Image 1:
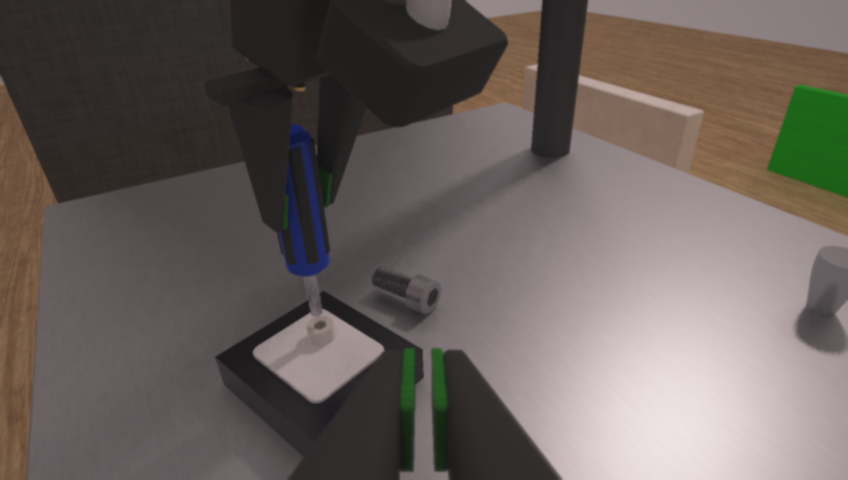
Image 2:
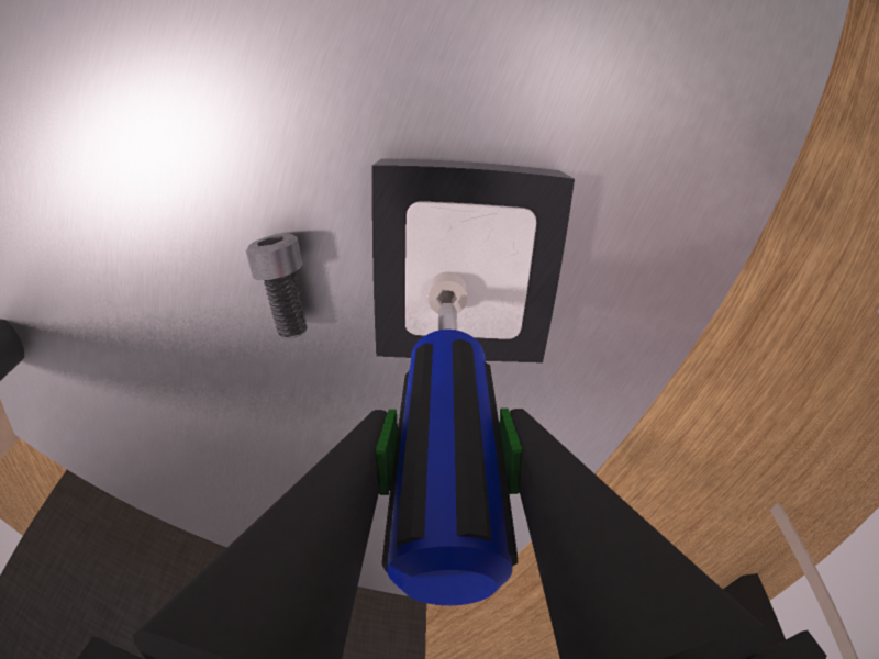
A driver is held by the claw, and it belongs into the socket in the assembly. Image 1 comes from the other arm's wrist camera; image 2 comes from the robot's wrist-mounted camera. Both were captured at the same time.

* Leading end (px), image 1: (316, 313)
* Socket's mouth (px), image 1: (319, 324)
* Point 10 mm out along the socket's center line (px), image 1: (317, 310)
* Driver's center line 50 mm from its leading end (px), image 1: (303, 237)
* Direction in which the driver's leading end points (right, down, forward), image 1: [0.03, 0.85, 0.53]
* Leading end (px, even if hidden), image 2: (447, 309)
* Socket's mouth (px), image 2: (447, 298)
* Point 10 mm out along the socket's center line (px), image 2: (447, 310)
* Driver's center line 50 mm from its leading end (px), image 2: (448, 393)
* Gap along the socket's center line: 7.7 mm
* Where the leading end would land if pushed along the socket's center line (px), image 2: (447, 300)
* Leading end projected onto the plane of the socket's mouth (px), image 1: (318, 323)

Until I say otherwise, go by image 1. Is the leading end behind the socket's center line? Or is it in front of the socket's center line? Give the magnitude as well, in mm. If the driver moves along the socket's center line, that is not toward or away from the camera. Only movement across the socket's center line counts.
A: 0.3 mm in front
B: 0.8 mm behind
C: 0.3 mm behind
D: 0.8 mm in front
B

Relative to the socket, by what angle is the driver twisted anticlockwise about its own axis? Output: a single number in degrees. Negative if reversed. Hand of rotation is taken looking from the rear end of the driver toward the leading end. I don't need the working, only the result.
3

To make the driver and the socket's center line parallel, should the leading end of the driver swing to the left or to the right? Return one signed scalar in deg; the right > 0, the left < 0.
0
